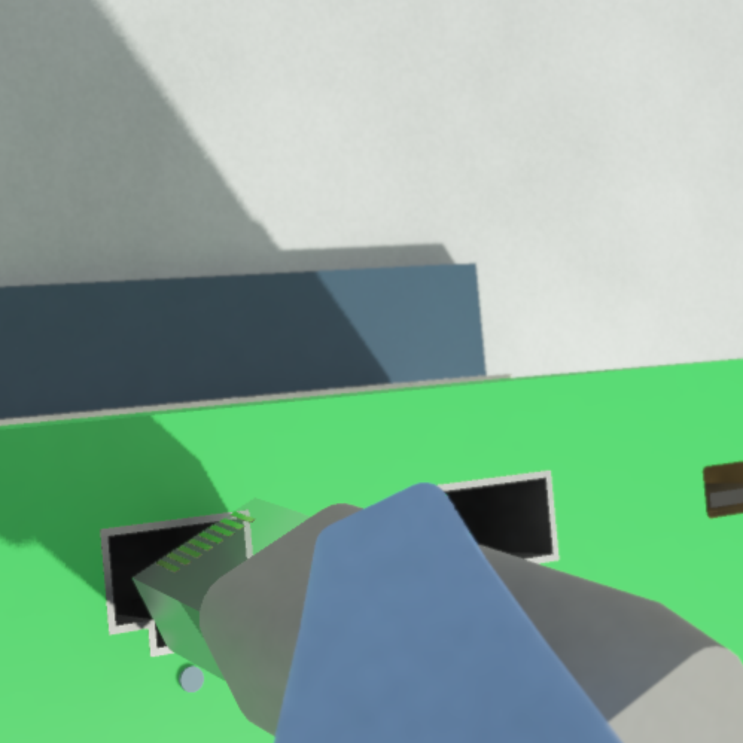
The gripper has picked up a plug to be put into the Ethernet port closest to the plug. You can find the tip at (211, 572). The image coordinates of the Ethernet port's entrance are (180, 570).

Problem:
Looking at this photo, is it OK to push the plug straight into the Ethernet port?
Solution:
No. Tilt the plug's rear end 9° toward the top of the picture, pivoting on its tip. Turn it 26° clockwise, as seen from its rear end. Move the plug 1 mm toward the viewer. Then slide it straight in.
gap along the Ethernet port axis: 3 mm
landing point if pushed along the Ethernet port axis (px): (194, 570)
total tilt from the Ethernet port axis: 9°
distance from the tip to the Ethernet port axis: 1 mm
